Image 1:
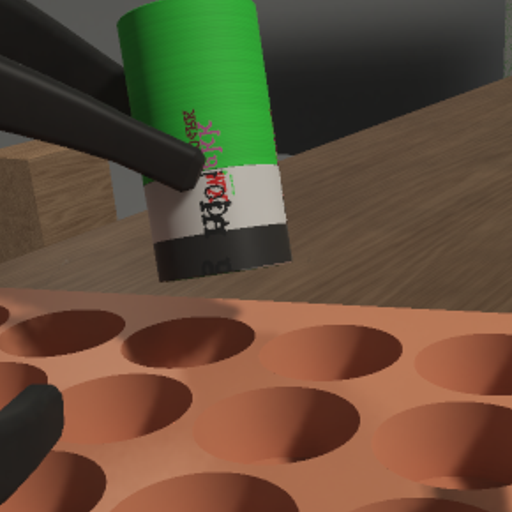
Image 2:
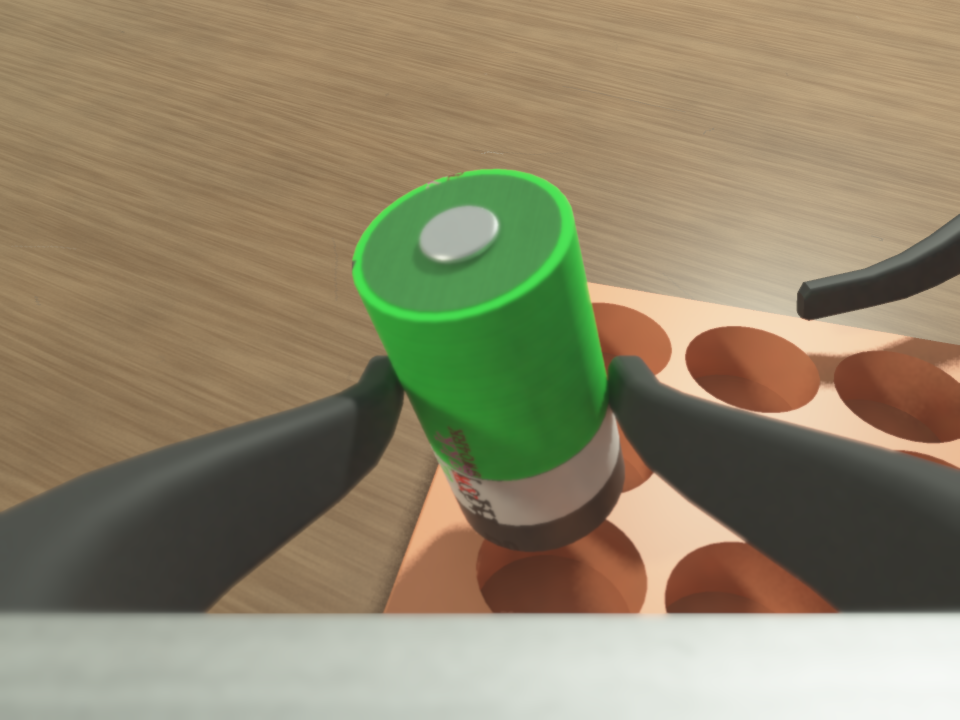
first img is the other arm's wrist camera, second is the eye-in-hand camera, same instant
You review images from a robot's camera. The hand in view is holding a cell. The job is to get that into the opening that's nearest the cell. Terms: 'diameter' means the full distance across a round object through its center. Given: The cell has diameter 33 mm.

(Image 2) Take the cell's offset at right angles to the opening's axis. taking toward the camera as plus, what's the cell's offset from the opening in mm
-9 mm
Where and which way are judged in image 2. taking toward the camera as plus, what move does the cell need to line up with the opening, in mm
+9 mm
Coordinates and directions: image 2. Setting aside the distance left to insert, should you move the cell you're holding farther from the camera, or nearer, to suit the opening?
Nearer
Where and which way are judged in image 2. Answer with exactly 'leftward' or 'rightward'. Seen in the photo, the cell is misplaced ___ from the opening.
leftward
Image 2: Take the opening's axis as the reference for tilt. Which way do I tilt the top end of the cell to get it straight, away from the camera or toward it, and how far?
Away from the camera, 9 degrees
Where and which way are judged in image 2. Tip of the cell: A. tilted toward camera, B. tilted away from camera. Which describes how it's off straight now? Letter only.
B
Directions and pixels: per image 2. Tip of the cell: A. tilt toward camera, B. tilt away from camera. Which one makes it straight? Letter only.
A
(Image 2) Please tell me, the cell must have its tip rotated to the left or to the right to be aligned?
To the left.
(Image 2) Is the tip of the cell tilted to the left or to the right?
The tip is tilted to the right.
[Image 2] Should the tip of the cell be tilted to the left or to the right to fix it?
The tip should be tilted to the left.
